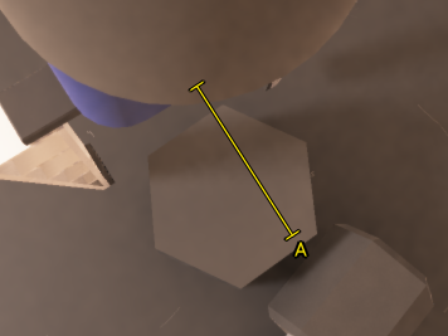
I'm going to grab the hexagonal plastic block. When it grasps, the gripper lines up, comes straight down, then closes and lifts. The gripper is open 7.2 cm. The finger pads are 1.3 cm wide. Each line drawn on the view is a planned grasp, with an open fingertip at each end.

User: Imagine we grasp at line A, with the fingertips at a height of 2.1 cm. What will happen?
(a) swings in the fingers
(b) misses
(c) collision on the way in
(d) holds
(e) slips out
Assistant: c
